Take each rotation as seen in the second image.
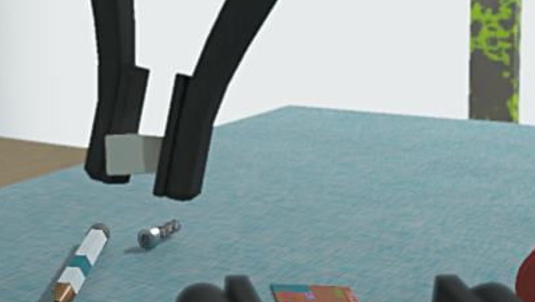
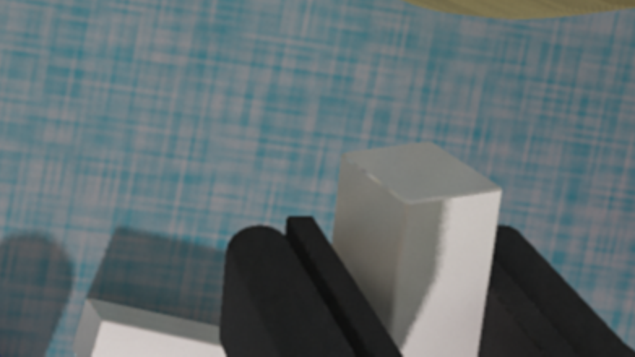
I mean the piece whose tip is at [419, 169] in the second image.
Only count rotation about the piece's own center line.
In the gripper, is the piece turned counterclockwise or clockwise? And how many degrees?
15 deg counterclockwise
